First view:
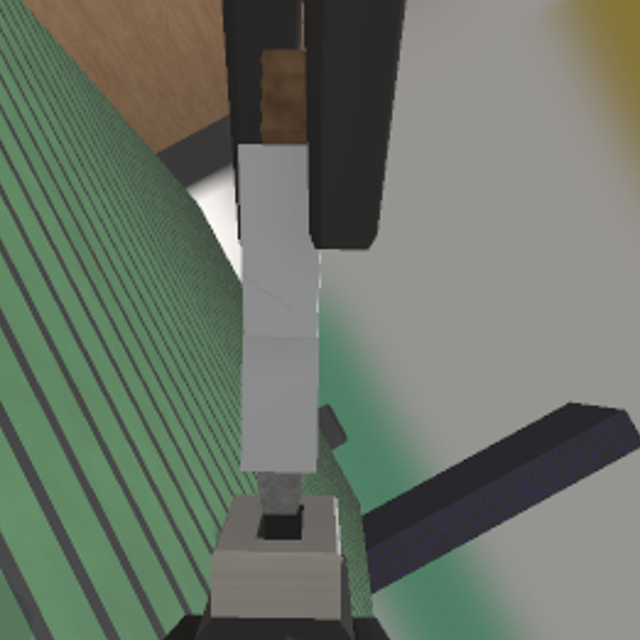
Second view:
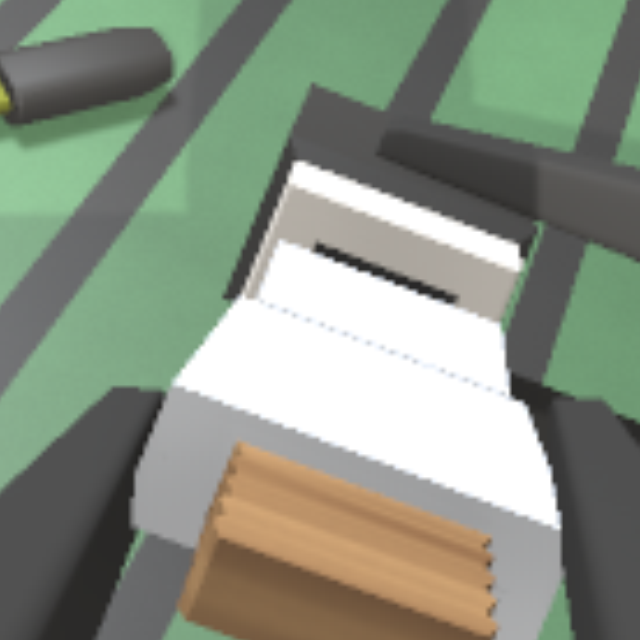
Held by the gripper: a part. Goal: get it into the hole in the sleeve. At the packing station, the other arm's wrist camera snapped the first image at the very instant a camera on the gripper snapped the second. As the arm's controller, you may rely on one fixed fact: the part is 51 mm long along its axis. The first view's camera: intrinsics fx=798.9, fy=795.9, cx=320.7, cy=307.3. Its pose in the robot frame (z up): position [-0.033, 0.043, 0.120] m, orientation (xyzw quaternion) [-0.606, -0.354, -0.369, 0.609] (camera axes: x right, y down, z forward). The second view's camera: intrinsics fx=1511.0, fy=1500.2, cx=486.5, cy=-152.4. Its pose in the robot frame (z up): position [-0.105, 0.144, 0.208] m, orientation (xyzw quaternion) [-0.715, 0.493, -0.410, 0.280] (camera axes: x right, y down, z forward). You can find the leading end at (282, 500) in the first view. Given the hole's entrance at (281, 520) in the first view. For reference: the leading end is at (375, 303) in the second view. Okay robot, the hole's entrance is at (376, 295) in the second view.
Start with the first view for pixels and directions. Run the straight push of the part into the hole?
Yes. It's lined up and straight, so guide it straight in.

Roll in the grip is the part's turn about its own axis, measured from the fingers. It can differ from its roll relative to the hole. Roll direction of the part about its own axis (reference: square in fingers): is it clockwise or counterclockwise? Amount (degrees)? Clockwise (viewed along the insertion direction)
clockwise, 19.9°

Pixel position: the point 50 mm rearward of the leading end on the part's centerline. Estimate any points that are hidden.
(288, 78)

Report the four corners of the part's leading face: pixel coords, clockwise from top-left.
(269, 488), (299, 489), (296, 514), (263, 513)

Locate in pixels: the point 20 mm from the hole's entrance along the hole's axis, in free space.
(284, 354)

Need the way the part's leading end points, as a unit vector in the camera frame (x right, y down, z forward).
[-0.02, 1.00, 0.05]

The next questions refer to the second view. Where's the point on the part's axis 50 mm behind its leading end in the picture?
(338, 616)

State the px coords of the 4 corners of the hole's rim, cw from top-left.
(316, 241), (458, 296), (437, 349), (294, 294)

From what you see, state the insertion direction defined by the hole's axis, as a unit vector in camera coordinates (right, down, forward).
[-0.03, -0.03, 1.00]

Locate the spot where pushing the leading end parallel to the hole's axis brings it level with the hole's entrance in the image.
(376, 294)

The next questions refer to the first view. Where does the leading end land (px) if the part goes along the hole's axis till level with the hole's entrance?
(281, 520)

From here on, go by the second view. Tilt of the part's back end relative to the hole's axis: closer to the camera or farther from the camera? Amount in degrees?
0.0°
